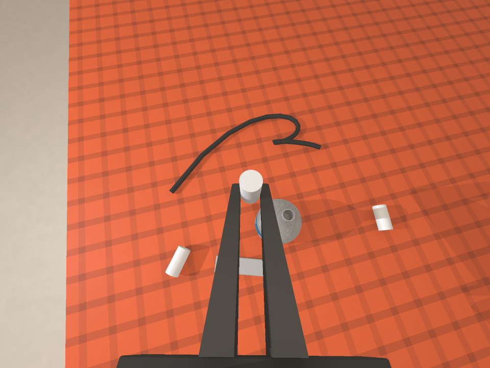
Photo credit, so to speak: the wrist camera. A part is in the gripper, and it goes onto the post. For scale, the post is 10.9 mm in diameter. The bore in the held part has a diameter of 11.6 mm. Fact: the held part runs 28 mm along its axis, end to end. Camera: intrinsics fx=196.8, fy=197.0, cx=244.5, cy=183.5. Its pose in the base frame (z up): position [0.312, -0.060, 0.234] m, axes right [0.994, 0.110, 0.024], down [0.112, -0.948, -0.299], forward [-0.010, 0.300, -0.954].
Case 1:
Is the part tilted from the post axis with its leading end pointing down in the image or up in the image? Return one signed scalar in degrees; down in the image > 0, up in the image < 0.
2

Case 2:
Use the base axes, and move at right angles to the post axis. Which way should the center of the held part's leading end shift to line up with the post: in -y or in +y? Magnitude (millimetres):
-y, 7 mm

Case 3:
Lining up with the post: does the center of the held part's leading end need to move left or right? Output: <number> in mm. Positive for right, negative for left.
33

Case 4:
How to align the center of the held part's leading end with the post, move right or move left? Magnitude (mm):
Right, 33 mm

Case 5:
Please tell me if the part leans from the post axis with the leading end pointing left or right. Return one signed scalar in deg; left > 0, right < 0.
-2

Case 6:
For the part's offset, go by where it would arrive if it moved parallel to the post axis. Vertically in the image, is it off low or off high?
High

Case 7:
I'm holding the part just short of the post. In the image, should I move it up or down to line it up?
down

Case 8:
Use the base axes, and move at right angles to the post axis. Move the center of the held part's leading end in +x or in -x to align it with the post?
+x

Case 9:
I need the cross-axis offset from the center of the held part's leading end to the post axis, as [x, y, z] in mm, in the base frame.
[34.4, -7.1, 0.0]

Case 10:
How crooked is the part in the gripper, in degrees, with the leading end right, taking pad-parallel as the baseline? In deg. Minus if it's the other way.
0

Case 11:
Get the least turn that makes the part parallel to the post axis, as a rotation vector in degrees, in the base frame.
[2, 2, 0]

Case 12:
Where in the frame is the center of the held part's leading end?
[250, 194]

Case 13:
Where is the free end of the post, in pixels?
[288, 214]

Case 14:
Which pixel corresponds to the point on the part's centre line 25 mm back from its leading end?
[250, 182]

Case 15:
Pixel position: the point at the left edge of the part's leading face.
[240, 194]

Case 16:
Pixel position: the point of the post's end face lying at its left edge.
[282, 214]

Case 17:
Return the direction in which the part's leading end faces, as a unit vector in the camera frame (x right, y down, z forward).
[0.01, 0.34, 0.94]

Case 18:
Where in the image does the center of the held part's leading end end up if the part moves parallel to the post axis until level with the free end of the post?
[248, 202]

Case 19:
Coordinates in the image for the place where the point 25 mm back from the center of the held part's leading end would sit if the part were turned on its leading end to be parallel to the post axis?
[252, 184]

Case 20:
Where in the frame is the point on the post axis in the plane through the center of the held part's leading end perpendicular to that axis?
[297, 209]
